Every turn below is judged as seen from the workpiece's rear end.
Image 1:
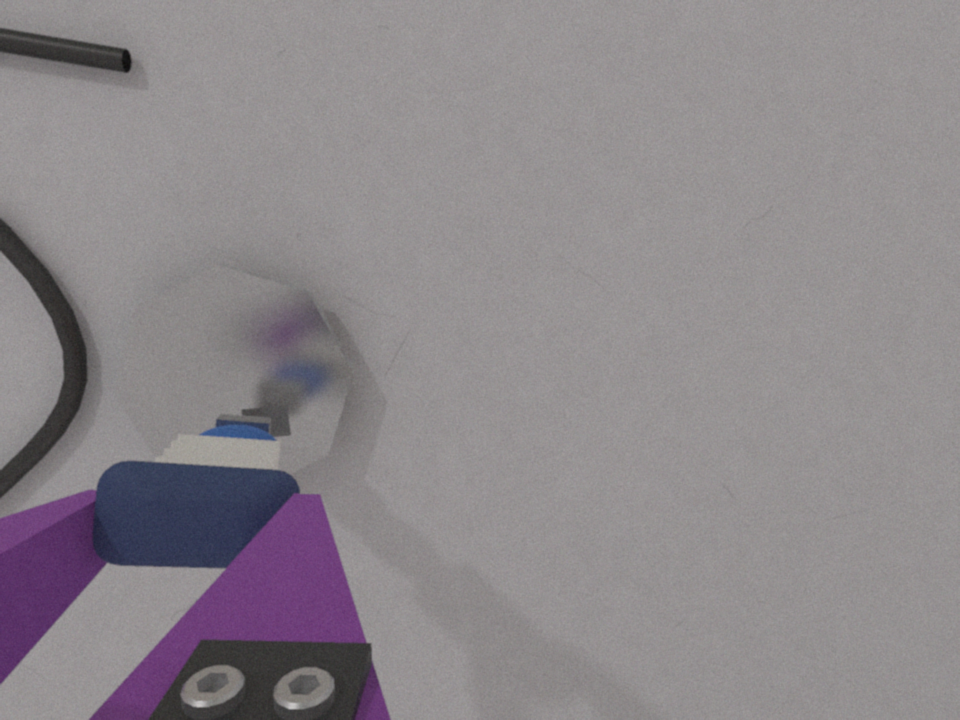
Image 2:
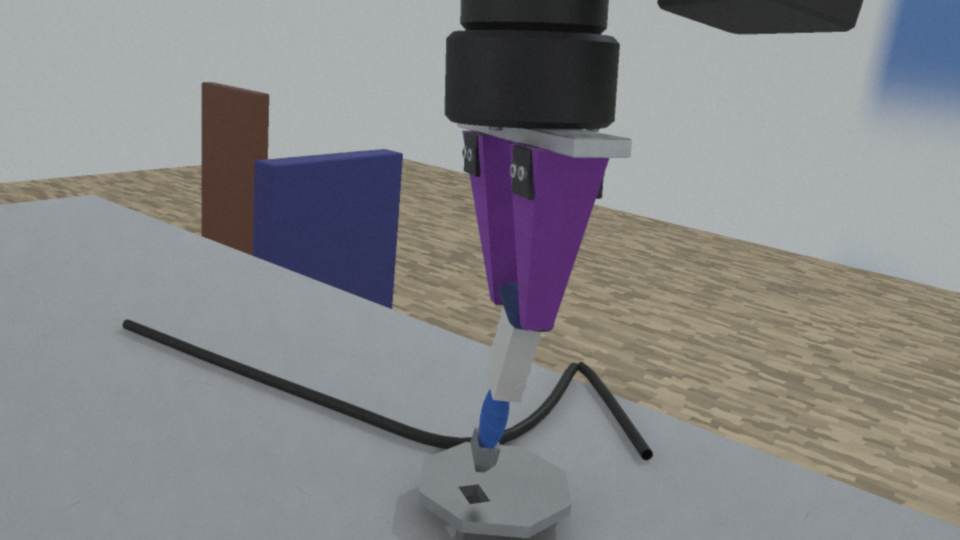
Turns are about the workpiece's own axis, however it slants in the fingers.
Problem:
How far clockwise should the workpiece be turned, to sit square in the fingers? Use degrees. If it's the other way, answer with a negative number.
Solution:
-6

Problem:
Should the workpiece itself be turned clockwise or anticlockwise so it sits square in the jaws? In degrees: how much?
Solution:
6° anticlockwise
